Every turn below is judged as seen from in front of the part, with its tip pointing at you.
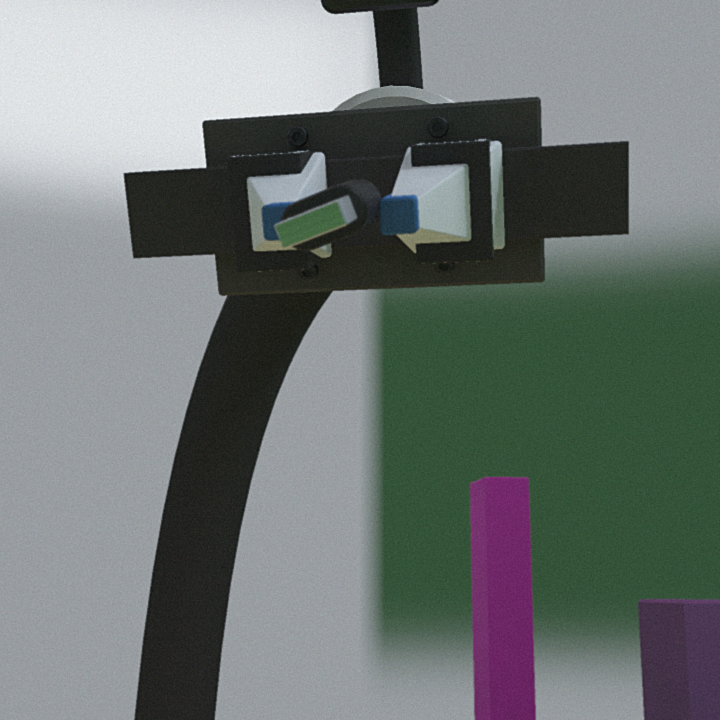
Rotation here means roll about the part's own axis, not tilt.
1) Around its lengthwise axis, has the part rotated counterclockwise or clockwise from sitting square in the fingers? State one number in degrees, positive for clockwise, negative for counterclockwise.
-17.7
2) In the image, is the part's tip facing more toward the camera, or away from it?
Toward
